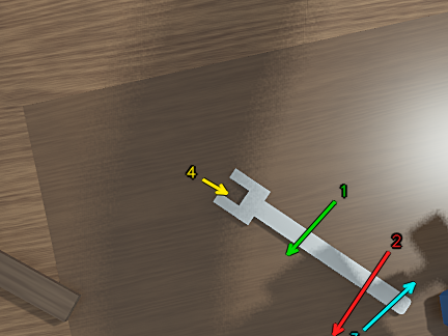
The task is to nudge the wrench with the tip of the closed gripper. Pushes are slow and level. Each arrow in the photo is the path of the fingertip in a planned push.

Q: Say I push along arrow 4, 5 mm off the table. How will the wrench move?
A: It slides along with almost no turn.
